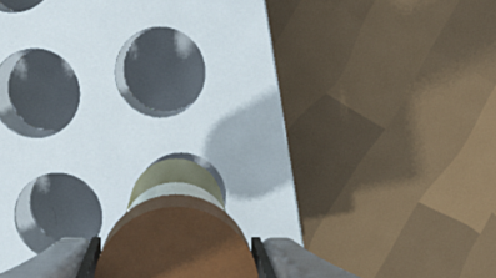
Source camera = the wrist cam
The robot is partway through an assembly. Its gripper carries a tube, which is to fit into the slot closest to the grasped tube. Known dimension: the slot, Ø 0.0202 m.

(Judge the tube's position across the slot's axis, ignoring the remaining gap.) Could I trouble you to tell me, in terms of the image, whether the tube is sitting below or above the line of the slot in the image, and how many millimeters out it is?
Above, 1 mm
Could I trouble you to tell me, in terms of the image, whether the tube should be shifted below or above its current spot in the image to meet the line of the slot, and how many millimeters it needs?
Below, 1 mm
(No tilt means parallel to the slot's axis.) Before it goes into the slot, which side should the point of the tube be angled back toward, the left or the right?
It should be angled back toward the right.
